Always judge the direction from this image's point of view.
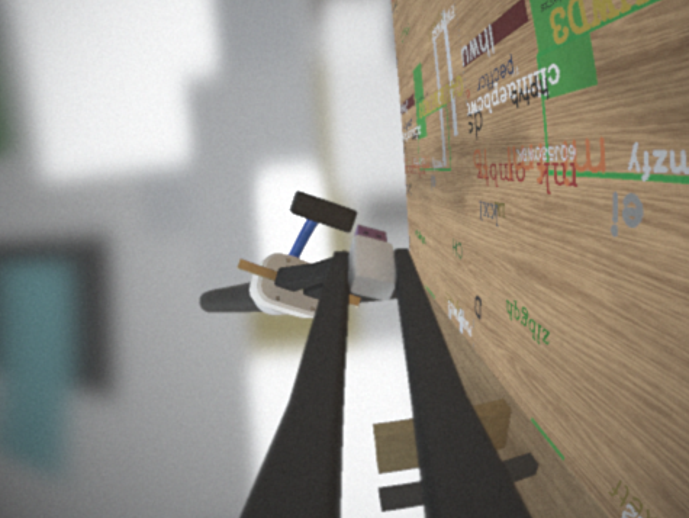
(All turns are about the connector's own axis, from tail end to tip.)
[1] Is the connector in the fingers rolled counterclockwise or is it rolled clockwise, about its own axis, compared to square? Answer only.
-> Clockwise

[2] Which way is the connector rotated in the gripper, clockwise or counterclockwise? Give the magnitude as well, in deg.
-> 20 degrees clockwise
